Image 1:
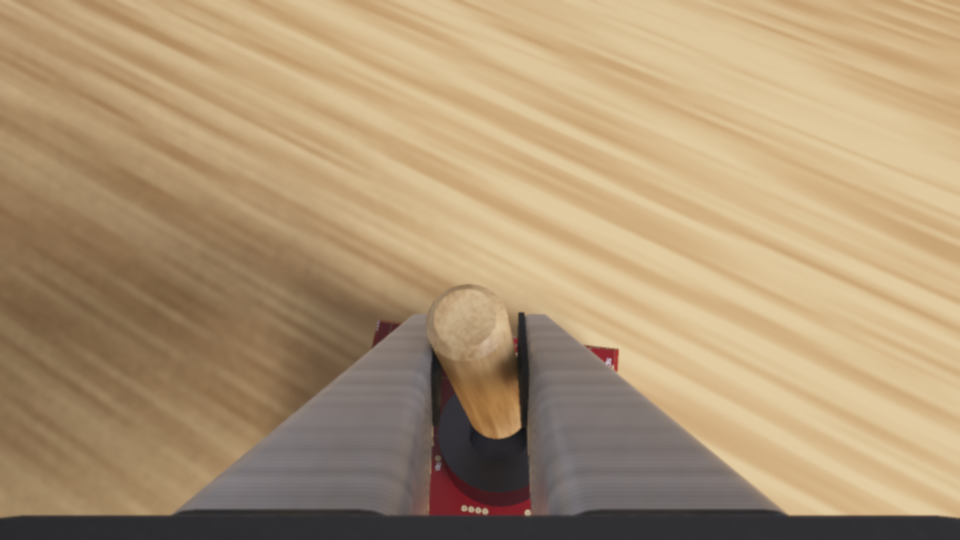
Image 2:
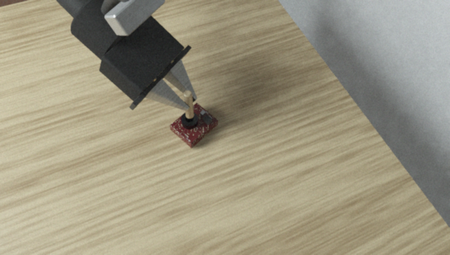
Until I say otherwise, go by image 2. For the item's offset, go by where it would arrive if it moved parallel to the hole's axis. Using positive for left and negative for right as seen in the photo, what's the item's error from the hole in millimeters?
-0.9 mm

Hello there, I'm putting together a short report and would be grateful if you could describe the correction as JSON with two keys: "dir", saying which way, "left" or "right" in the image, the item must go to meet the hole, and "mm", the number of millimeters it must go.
{"dir": "left", "mm": 0.9}

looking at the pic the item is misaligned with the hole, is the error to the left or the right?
to the right

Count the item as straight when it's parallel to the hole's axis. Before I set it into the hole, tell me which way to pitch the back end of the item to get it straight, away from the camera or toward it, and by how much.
Toward the camera by 8°

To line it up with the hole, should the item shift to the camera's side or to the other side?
the other side

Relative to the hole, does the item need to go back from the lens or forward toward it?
Back from the lens, 0.6 mm.

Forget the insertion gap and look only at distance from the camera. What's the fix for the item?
Move it away from the camera.
